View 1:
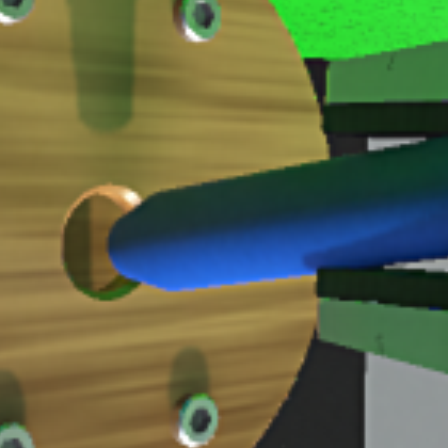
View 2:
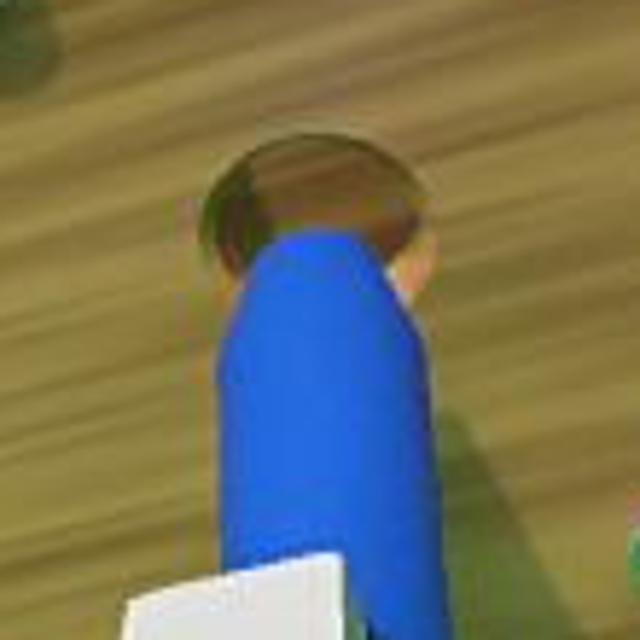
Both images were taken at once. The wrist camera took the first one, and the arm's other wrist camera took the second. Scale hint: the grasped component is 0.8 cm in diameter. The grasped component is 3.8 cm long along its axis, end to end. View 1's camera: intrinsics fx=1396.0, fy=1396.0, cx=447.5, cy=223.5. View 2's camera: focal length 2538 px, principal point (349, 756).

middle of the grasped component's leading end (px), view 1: (133, 246)
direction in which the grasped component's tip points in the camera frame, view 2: [-0.05, -0.79, 0.62]
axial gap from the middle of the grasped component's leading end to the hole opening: 3.2 mm
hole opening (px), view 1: (109, 242)
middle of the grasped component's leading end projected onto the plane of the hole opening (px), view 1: (109, 244)
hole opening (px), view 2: (318, 239)
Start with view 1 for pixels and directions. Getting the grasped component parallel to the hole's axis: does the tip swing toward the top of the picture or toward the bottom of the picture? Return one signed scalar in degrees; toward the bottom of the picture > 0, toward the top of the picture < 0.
-8.4
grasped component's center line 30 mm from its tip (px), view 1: (411, 203)
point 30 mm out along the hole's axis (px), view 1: (378, 263)
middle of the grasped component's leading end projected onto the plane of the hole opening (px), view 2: (317, 236)
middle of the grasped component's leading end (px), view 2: (316, 281)
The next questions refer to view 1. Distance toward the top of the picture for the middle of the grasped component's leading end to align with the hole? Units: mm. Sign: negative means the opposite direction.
0.1
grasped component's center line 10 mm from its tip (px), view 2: (326, 463)
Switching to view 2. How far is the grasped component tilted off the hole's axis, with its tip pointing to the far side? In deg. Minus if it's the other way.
-7.9
